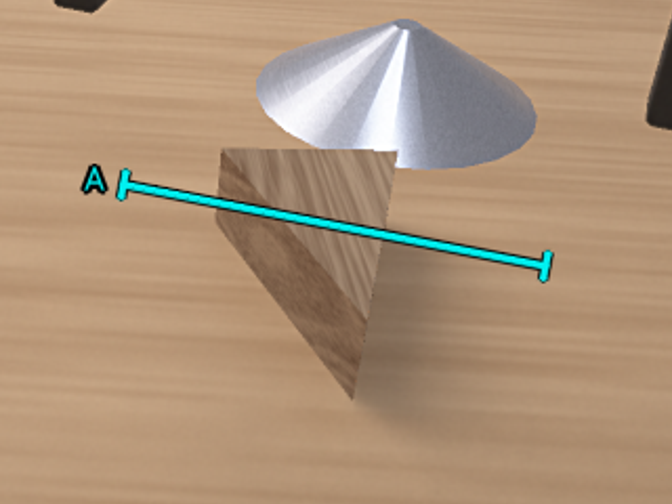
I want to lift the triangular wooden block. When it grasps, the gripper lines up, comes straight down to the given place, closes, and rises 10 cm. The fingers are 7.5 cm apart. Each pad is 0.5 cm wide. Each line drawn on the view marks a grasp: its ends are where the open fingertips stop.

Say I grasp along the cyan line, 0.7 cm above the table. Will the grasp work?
Yes.
